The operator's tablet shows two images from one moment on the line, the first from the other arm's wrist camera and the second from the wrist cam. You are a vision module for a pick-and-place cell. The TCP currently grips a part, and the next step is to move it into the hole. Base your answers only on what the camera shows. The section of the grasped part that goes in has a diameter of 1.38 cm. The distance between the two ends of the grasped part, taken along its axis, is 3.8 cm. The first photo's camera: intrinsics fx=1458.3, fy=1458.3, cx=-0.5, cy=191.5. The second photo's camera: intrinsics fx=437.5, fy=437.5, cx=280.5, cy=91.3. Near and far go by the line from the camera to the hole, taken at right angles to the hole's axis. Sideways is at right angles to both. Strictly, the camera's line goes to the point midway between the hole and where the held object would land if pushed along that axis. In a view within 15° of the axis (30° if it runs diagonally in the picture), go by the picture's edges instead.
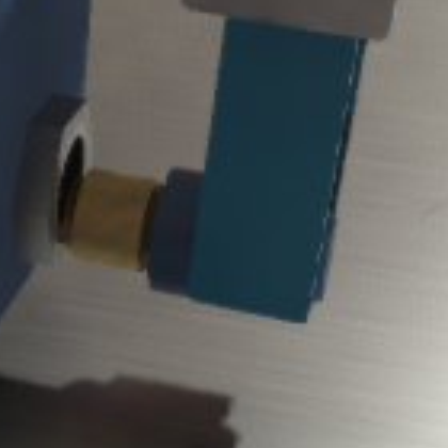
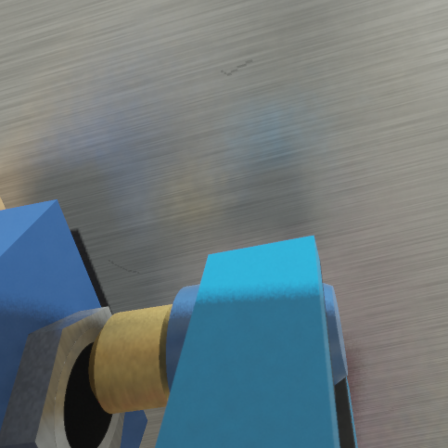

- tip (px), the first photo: (71, 211)
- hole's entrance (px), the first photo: (71, 182)
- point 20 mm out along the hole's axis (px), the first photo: (206, 207)
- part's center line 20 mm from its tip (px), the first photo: (204, 236)
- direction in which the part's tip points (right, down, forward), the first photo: [-0.94, -0.18, 0.28]
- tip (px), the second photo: (105, 362)
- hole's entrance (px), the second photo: (92, 395)
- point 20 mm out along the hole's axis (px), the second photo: (220, 376)
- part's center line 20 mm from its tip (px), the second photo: (226, 344)
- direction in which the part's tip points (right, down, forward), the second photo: [-0.98, 0.19, 0.09]
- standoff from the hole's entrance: 0.2 mm
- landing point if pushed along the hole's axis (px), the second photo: (104, 362)
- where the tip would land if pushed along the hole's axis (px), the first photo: (70, 210)

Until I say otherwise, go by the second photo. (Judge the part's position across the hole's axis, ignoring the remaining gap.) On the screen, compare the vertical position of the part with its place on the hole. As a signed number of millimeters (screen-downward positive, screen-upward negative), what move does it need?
+4.1 mm

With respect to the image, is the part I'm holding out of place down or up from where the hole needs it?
up

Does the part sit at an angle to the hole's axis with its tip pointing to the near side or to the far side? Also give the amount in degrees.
0°

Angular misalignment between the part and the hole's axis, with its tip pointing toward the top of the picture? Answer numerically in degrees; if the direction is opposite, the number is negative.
0

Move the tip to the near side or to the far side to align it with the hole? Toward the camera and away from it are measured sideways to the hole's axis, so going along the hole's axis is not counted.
near side

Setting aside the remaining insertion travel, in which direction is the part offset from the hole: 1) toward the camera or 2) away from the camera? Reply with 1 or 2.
2
